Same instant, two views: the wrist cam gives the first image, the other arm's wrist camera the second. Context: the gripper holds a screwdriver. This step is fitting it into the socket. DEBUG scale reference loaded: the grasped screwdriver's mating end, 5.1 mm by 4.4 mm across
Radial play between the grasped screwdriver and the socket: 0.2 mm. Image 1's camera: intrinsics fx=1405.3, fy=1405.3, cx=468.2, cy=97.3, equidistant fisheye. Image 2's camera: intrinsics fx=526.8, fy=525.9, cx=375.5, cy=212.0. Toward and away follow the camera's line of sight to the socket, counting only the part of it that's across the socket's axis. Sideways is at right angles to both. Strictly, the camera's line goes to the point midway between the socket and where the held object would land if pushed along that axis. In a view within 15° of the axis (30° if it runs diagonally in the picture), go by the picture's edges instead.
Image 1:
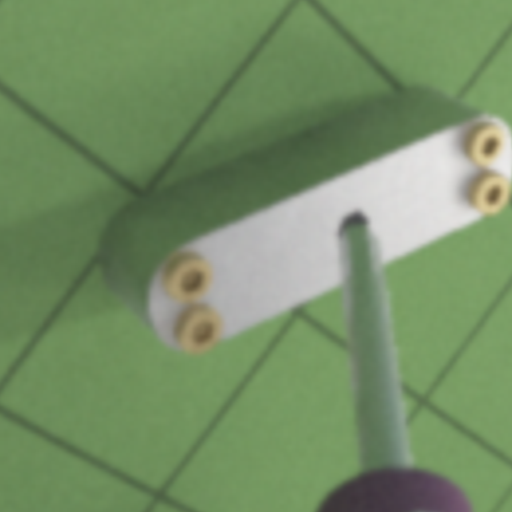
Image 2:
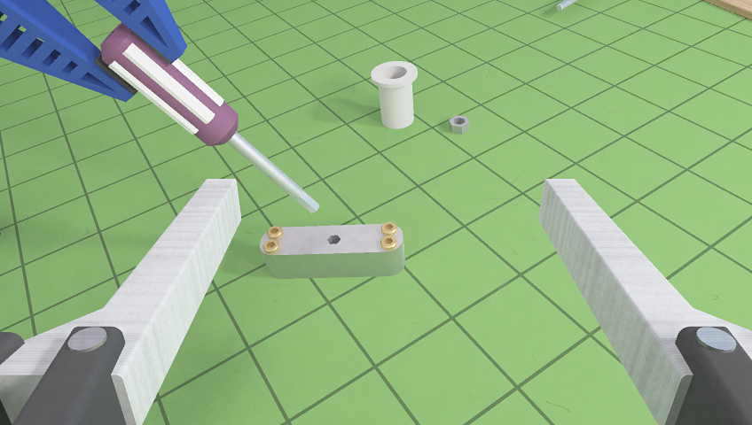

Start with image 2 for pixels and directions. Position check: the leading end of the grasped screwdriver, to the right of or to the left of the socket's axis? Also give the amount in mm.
left, 4 mm
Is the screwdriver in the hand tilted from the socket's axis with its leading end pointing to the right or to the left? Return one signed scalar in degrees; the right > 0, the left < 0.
30.8
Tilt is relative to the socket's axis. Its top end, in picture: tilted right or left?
left
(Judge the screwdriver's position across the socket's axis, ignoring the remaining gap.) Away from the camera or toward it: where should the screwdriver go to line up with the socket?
Toward it
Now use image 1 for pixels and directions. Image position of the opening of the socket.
[353, 228]
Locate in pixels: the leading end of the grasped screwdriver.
[358, 239]
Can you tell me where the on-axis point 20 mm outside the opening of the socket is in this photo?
[446, 289]
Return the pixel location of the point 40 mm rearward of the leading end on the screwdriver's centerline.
[385, 465]
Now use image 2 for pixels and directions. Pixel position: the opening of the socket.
[334, 239]
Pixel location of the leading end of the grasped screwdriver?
[315, 208]
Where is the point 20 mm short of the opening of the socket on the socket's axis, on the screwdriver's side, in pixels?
[325, 203]
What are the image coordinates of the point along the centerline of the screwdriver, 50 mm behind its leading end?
[218, 125]
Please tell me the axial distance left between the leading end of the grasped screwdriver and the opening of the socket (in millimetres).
11 mm
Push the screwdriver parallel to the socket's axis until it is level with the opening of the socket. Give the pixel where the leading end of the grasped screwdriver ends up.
[320, 228]
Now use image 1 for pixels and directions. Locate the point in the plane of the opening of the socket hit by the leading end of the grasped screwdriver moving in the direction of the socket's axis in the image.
[307, 205]
